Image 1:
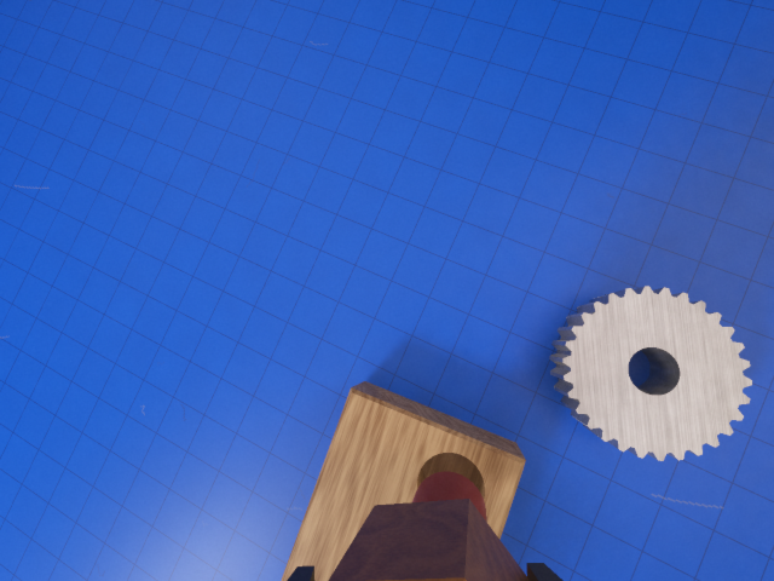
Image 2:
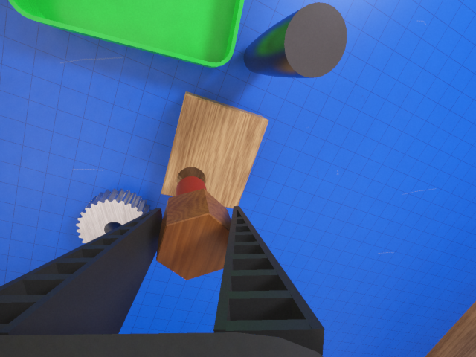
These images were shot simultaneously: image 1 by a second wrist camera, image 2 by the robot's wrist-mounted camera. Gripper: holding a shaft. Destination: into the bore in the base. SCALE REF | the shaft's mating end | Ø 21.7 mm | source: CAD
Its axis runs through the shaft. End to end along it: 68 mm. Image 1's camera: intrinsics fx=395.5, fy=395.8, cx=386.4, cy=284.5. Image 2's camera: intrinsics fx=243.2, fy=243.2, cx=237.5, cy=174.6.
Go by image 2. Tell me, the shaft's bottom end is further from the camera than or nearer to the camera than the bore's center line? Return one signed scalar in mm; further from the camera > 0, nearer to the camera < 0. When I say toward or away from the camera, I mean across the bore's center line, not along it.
0
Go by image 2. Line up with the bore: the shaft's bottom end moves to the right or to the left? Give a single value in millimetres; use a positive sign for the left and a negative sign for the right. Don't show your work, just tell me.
0
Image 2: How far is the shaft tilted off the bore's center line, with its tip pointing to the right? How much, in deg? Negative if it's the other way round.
-3
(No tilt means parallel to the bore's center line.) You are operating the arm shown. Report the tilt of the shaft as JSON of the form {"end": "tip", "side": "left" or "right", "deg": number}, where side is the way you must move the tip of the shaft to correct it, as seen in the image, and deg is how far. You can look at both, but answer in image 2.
{"end": "tip", "side": "right", "deg": 3}
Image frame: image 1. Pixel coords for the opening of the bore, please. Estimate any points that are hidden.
(450, 487)
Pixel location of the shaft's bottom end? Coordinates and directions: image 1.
(449, 509)
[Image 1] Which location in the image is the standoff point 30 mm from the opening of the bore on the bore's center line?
(448, 528)
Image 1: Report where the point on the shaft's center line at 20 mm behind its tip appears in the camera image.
(443, 542)
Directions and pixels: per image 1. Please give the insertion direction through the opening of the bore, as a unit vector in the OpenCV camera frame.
[0.17, 0.13, 0.98]
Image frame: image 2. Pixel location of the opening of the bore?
(191, 180)
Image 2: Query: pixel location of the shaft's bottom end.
(191, 189)
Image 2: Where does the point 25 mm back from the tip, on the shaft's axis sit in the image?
(192, 206)
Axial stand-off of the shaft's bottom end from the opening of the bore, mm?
18 mm
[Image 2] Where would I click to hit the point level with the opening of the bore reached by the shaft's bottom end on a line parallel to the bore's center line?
(191, 180)
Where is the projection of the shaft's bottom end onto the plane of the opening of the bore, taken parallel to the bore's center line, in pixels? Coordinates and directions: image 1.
(450, 487)
